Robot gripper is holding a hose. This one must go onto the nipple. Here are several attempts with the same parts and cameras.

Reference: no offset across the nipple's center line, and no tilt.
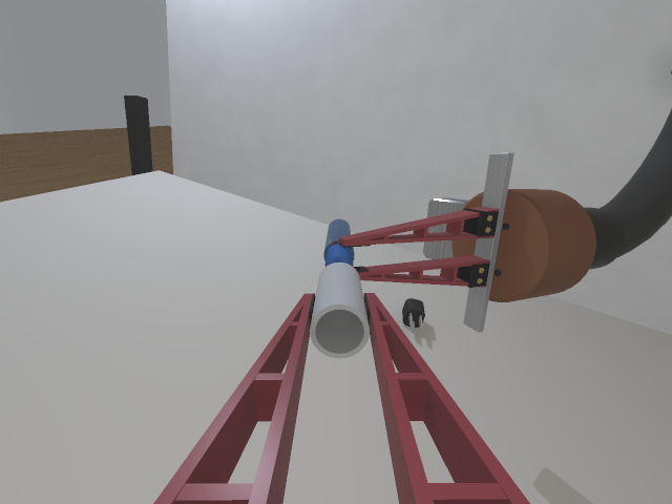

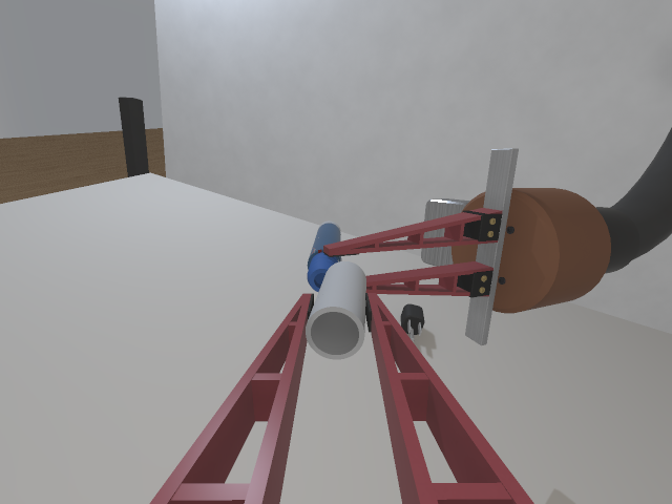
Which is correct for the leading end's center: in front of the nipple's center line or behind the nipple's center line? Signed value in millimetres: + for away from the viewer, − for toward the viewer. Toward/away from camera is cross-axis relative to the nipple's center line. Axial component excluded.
-1
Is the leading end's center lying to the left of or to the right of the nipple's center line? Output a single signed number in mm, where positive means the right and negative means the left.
11
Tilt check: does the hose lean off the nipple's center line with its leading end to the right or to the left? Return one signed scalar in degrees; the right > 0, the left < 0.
5
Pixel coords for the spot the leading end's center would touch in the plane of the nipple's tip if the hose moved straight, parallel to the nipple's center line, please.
x=345, y=280
